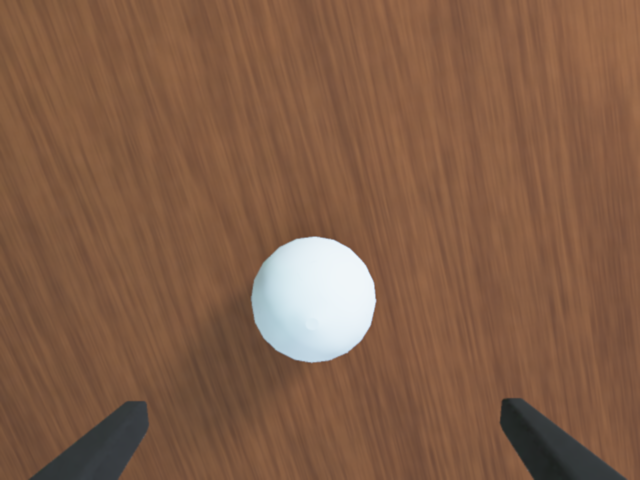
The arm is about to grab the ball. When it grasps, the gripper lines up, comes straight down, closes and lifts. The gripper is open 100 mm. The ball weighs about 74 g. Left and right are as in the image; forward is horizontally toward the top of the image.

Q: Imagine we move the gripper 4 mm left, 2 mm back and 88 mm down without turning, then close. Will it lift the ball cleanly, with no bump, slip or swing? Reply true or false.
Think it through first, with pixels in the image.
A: Open fingertips: (212, 306) and (415, 304)
Their height above the table: 37 mm
Way in: clear.
The fingers overlap it by 25 mm from their tips.
Width at the pads: 60 mm
Once gripped, the pads press on it about 10° from head-on.
Weight: about 74 g
Center of mass: (313, 298), 1 mm horizontally from the middle of where it's gripped
The pads can hold that.
Answer: true

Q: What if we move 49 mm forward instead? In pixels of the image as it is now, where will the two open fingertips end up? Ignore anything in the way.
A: (131, 248) and (518, 244)

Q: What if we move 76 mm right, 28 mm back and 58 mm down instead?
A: (382, 388) and (612, 387)
